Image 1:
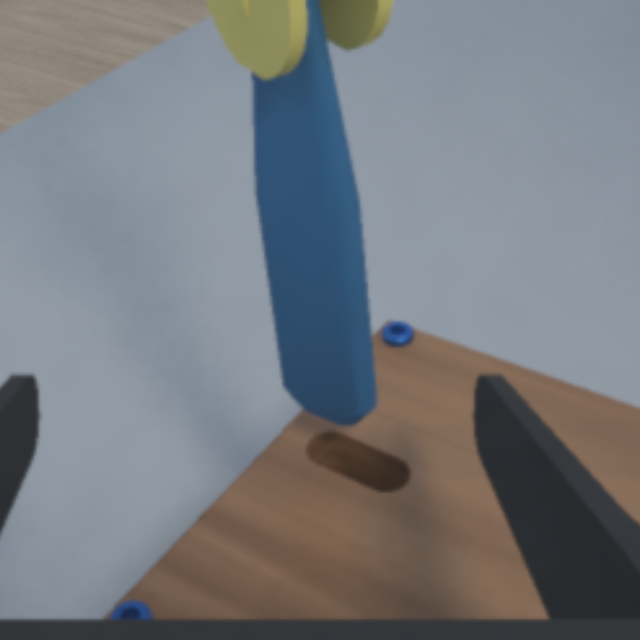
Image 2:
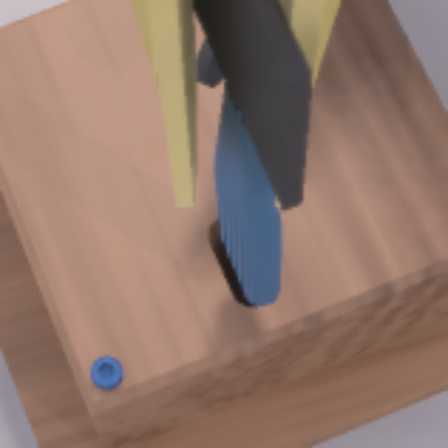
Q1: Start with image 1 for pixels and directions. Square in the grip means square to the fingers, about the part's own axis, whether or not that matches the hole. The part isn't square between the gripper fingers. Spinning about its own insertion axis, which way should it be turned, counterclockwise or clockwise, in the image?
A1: clockwise

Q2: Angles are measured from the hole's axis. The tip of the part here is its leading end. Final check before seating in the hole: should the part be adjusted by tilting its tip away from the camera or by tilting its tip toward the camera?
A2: It should be adjusted by tilting its tip 4.2° away from the camera.

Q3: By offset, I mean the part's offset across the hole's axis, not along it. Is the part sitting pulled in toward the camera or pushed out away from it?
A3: Pushed out away from the camera, 2.7 mm.

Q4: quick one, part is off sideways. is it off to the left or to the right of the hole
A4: to the left

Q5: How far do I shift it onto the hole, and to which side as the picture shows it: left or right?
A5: 3.4 mm to the right

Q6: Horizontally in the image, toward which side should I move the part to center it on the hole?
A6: The right.
